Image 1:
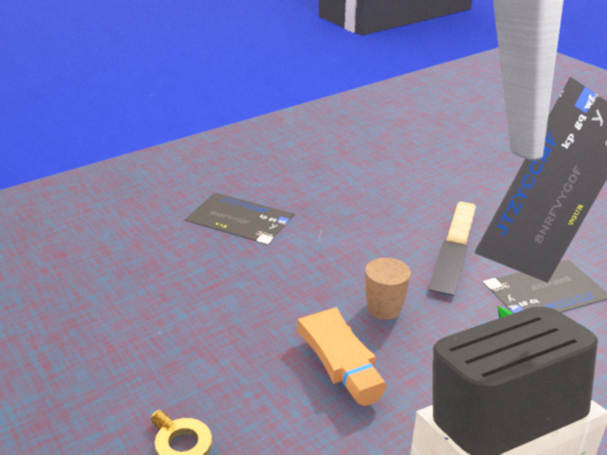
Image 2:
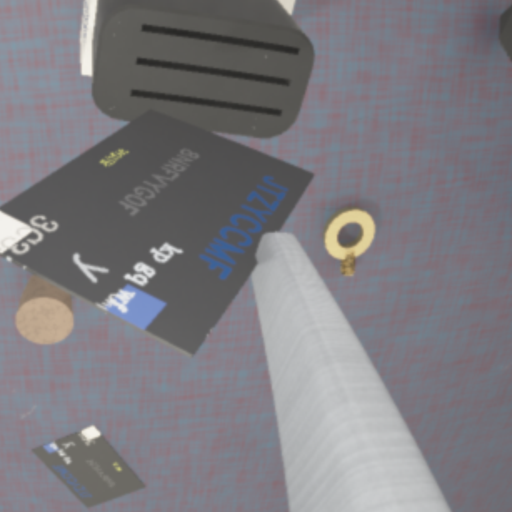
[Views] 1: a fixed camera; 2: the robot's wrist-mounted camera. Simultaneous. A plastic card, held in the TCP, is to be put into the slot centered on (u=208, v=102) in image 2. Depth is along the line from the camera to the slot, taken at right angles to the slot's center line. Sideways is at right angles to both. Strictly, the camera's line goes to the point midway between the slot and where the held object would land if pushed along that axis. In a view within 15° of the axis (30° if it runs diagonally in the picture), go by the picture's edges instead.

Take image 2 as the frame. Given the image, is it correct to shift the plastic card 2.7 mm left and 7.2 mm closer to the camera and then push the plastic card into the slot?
Not yet. That move goes the wrong way. Swing the plastic card's rear end 26° right and 19° farther from the camera, pivoting on its leading end. Shift the plastic card 2.7 mm left and 7.2 mm farther from the camera. Then slide it straight in.

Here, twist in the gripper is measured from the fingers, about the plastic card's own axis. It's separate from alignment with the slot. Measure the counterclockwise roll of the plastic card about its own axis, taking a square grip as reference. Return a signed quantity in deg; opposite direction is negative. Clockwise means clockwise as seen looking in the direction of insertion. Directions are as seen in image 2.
-1
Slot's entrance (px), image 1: (496,333)
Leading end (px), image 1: (512,268)
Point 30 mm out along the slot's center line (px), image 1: (498,280)
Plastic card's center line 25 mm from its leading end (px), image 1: (538,221)
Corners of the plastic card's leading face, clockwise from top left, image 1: (475,253), (544,281), (546,282), (477,254)
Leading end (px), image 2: (230,140)
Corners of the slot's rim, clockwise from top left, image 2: (131,89), (282,109), (280,116), (130,95)
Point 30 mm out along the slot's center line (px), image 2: (222,146)
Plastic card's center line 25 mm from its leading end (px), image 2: (197,172)
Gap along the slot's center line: 39.3 mm
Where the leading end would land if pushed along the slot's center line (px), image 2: (209,82)
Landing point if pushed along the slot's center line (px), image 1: (508,340)

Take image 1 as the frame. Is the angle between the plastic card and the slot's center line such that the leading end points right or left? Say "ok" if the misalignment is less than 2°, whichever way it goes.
Left

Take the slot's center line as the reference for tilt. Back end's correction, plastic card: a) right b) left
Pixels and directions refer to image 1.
b
